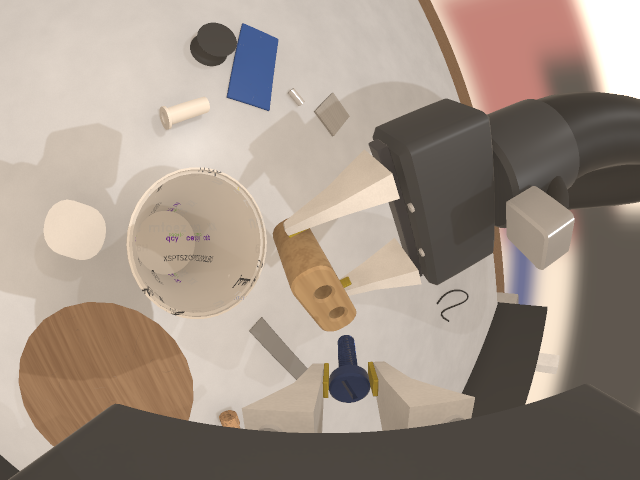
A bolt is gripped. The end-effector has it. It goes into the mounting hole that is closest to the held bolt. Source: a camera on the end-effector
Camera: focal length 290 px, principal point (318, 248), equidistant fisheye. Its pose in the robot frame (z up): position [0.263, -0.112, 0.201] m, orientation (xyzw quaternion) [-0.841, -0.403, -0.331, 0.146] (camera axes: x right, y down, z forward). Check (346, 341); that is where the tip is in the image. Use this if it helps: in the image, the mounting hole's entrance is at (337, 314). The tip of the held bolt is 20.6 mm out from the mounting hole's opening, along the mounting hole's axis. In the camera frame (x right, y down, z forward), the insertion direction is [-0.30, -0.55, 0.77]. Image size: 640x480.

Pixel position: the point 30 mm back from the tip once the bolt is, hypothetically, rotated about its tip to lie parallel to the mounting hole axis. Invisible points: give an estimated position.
(372, 396)

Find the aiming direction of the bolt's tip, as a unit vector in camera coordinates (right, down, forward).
[0.04, -0.24, 0.97]

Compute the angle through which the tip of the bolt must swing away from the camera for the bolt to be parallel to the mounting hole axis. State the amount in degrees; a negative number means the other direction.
-27

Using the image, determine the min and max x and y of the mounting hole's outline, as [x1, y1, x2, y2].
[329, 308, 345, 320]

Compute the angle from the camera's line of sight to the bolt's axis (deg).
33°

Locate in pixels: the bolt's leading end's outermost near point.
(343, 334)

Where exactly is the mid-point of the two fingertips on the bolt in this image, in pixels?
(348, 369)

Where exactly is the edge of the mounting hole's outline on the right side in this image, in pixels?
(345, 310)

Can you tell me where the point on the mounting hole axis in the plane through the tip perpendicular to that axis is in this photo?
(352, 344)

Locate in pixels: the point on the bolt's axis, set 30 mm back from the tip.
(349, 383)

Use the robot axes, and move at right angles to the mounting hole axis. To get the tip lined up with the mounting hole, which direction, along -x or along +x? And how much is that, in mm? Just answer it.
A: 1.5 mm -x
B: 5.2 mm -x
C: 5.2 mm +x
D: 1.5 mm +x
C

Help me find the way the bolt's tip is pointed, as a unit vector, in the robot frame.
[0.25, 0.67, -0.69]

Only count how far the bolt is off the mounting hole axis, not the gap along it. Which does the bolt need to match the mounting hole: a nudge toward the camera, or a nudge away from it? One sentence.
It needs a nudge away from the camera.

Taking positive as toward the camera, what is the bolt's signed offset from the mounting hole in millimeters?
+5.2 mm

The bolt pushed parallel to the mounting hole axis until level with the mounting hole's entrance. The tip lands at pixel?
(331, 310)

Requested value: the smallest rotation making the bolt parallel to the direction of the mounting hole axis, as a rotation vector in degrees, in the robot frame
[-8, 21, 18]
